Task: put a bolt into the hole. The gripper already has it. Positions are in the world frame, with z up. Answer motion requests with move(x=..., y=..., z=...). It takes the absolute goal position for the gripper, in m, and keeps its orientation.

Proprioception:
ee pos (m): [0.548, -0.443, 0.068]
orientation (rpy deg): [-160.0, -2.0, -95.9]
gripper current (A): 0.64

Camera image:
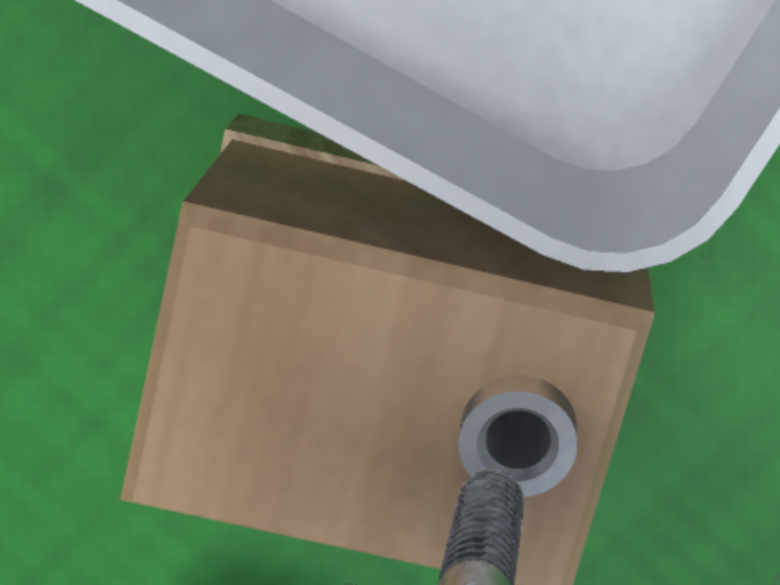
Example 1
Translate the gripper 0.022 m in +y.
move(x=0.548, y=-0.421, z=0.068)
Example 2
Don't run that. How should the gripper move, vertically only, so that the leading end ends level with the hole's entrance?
move(x=0.548, y=-0.443, z=0.059)
